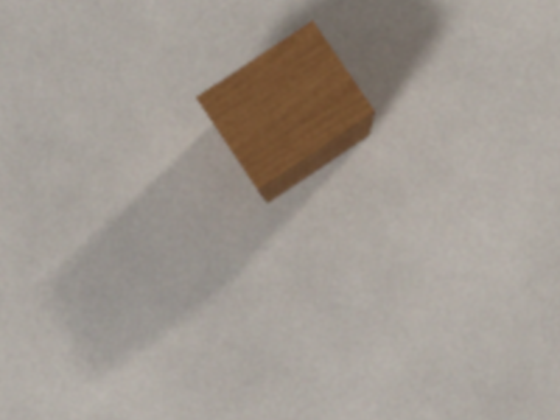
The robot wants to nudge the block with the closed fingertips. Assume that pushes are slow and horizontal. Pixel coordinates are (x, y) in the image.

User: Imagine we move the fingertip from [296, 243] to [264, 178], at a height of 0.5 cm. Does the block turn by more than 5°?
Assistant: Yes
